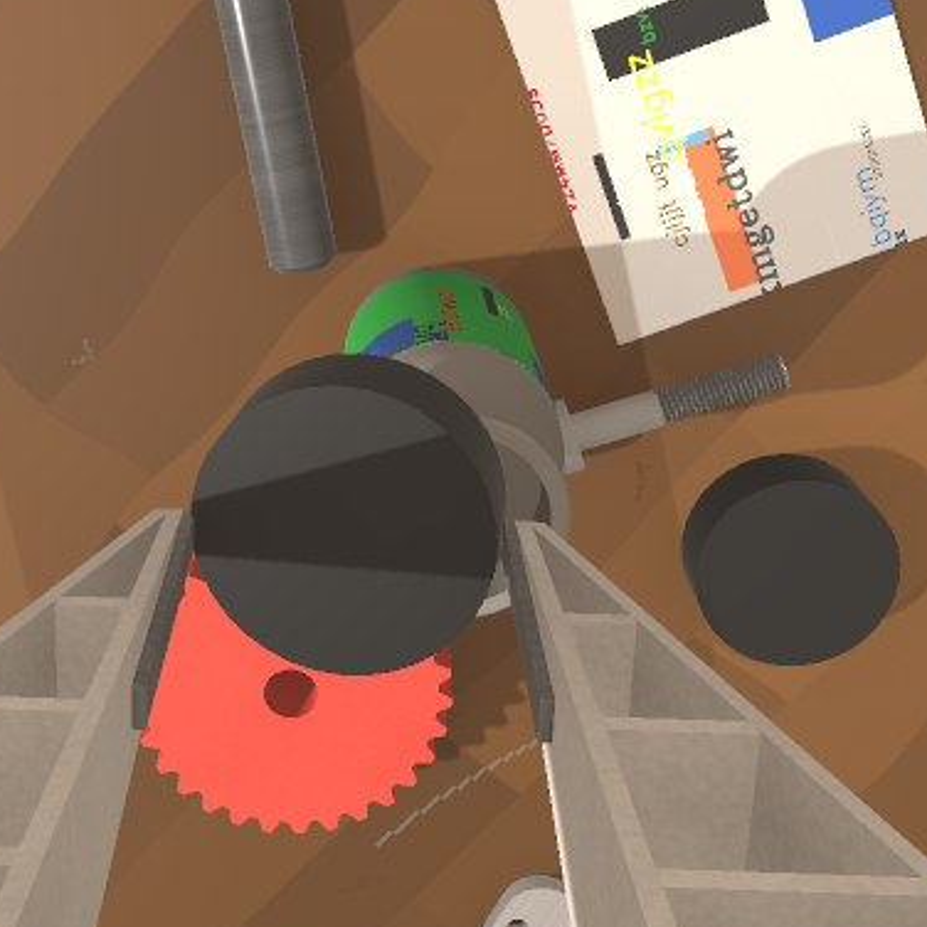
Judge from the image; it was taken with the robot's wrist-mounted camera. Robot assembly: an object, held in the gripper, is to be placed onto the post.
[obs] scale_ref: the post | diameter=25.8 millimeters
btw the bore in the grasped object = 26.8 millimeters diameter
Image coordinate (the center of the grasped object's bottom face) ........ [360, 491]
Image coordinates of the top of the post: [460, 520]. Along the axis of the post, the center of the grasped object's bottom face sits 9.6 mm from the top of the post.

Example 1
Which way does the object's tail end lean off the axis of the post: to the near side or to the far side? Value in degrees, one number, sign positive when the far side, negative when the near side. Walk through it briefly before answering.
Leading end at [360, 491]
10 mm back along its center line: [343, 530]
If it were straight, that would be at [359, 531]
The difference has a component of 1.8 px to the near side
At about 9.01 px/mm, that's 1.8 / 9.01 = 0.2 mm
Its tail end leans asin(0.2 / 10) = 1° that way, so its leading end points to the far side
Final answer: -1
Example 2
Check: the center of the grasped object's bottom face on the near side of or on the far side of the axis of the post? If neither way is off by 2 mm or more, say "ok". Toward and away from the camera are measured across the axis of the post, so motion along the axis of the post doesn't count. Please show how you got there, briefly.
Leading end at [360, 491], post at [460, 520]
Gap along the axis ≈ 9.6 mm
Pushed straight on, it lands at [361, 458]
Its miss has a component of 68.6 px to the near side
Scale that way ≈ 8.0 px/mm
Offset = 68.6 / 8.0 = 8.6 mm
Final answer: near side
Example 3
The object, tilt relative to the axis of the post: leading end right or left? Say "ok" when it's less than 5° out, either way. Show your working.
Leading end at [360, 491]
10 mm back along its center line: [343, 530]
If it were straight, that would be at [359, 531]
The difference has a component of 16.7 px left
At about 9.78 px/mm, that's 16.7 / 9.78 = 1.7 mm
Its tail end leans asin(1.7 / 10) = 10° that way, so its leading end points right
Final answer: right
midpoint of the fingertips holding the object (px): [348, 533]
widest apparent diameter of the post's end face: 212 px
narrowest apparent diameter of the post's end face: 194 px
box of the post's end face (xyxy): [355, 421, 566, 615]
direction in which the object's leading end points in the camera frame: [0.18, -0.25, 0.95]
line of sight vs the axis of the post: 25°
